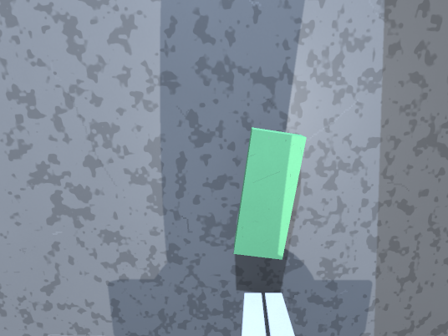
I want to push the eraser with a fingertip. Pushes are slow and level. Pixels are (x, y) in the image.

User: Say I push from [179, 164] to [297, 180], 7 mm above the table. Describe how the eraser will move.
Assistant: It slides, and turns clockwise by about 45° (seen from above).

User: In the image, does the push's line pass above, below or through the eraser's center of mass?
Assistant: Above it

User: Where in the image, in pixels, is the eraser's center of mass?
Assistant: [267, 194]
